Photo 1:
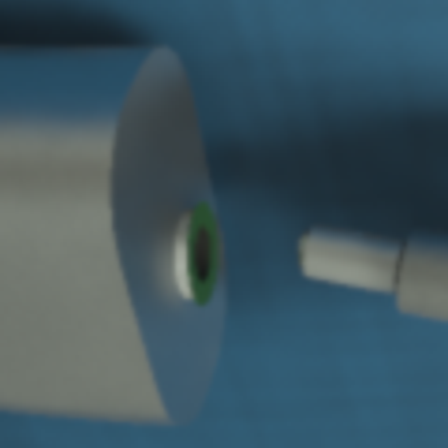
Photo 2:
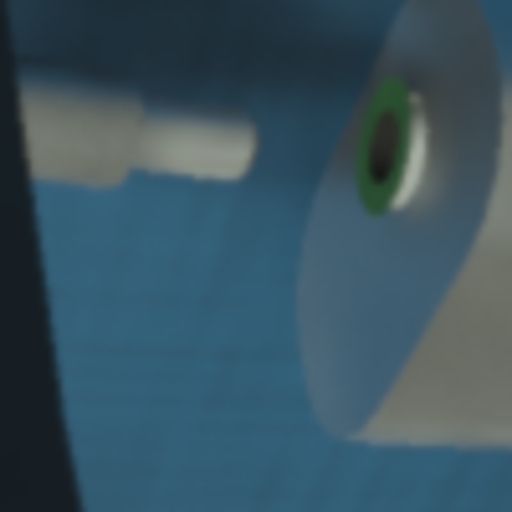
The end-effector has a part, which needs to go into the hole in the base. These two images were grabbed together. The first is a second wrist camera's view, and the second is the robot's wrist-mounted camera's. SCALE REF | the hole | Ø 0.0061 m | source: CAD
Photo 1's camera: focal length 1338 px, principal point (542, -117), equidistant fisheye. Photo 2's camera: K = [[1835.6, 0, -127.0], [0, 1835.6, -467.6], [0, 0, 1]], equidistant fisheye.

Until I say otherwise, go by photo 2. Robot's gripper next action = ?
Tilt the part's tail end 11° away from the camera, pivoting on its tip. Move the part 1 mm up in the image and 1 mm towards the camera. Then guide it straight in.
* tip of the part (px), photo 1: (304, 248)
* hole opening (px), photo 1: (202, 254)
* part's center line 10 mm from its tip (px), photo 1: (399, 267)
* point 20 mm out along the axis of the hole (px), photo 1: (392, 258)
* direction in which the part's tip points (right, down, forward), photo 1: [-0.98, -0.13, 0.14]
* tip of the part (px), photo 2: (245, 145)
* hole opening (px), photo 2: (384, 146)
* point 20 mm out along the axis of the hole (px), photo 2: (139, 114)
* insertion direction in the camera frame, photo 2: [0.98, 0.20, 0.05]
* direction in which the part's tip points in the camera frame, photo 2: [0.95, 0.23, 0.23]
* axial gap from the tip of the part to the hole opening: 11 mm
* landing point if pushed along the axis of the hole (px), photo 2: (378, 161)
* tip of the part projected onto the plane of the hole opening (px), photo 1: (199, 245)

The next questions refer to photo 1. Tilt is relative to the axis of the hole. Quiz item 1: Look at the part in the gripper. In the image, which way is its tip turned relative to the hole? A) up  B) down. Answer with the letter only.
A

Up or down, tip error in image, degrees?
Up 10°
